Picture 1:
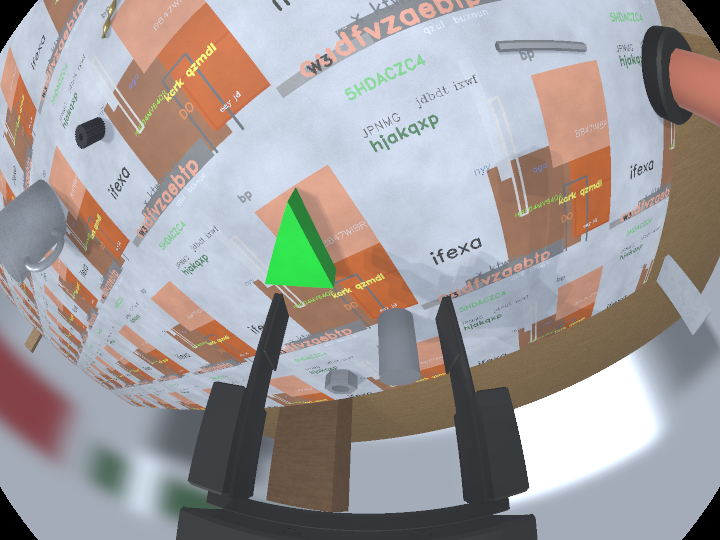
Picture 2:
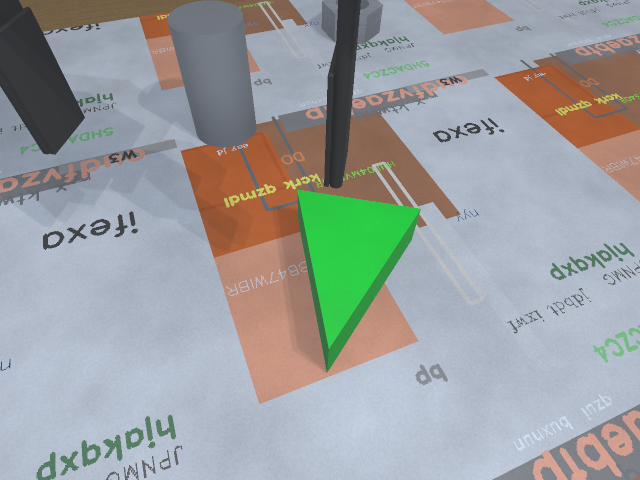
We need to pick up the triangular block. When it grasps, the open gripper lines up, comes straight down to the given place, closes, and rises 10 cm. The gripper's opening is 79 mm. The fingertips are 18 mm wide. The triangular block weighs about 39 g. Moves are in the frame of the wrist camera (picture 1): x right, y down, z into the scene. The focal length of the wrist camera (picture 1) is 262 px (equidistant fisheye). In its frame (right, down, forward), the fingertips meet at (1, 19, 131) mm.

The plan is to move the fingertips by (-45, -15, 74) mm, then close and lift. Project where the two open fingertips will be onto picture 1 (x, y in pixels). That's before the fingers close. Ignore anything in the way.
(258, 274) and (354, 276)

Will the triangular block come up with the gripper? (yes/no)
yes
